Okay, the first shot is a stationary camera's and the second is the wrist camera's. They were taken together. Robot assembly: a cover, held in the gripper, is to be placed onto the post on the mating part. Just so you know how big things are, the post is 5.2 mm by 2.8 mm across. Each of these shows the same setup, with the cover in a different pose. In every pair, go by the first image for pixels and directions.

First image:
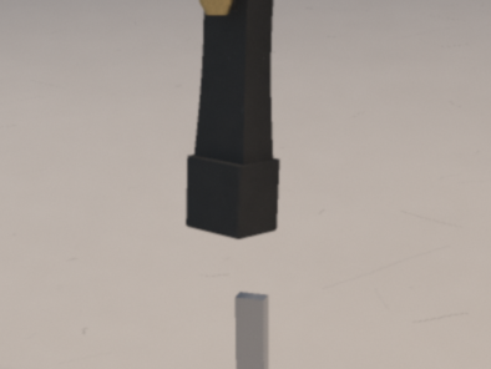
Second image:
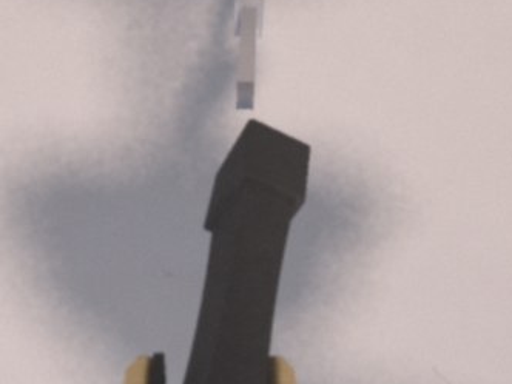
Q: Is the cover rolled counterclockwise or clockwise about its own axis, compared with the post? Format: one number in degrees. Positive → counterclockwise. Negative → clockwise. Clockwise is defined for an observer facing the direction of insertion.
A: -24

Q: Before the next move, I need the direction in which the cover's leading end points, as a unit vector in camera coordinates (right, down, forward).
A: [-0.02, 0.95, 0.30]

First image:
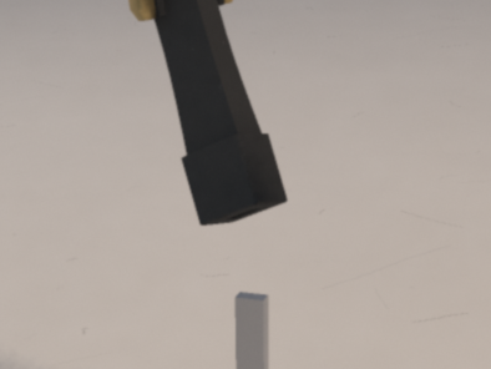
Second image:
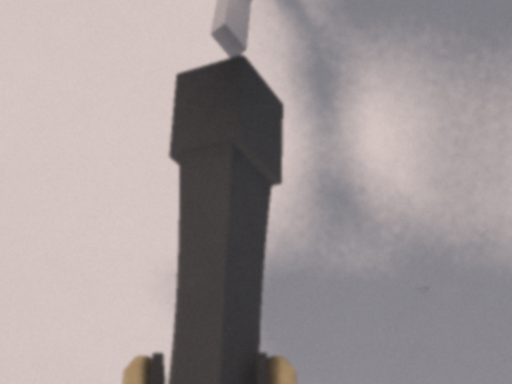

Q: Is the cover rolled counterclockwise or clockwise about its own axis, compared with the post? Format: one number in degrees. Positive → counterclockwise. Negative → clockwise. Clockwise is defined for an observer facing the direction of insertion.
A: -13

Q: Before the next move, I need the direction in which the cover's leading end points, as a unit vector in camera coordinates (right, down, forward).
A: [0.27, 0.96, -0.06]

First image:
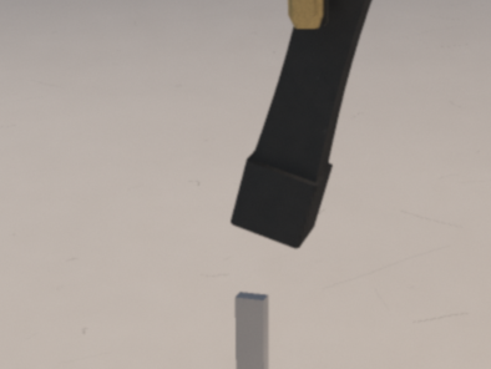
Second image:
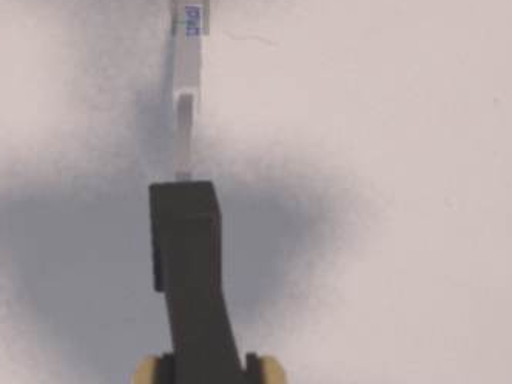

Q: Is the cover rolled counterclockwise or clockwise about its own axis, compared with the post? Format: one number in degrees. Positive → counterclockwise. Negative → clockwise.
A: 0

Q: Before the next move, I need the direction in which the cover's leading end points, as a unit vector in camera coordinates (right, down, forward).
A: [-0.20, 0.81, 0.54]

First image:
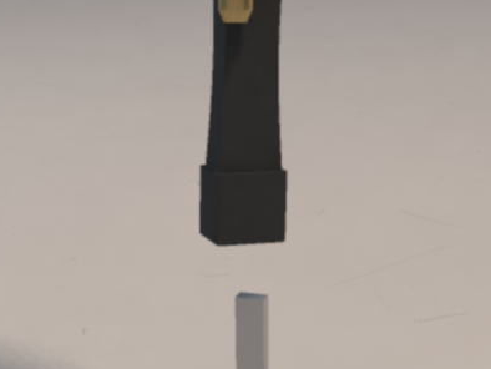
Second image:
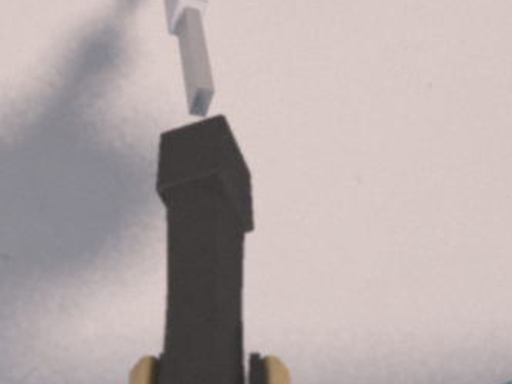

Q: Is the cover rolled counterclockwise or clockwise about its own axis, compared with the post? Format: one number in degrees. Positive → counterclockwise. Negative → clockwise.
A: 38

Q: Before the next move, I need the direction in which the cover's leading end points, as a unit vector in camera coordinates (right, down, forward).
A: [-0.01, 0.96, 0.29]

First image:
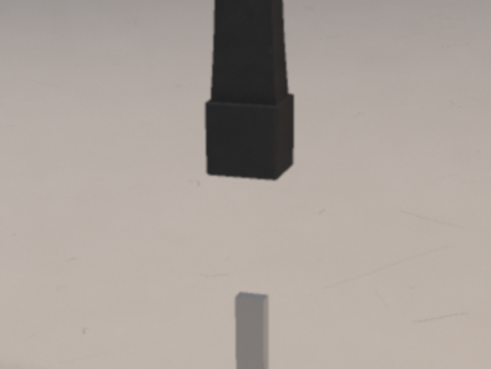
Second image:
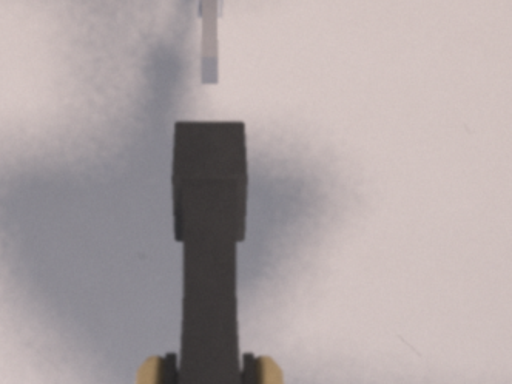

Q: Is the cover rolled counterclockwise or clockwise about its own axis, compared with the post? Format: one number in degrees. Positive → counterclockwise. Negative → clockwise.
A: 0

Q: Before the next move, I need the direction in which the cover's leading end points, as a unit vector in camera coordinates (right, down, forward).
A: [0.03, 0.92, 0.39]
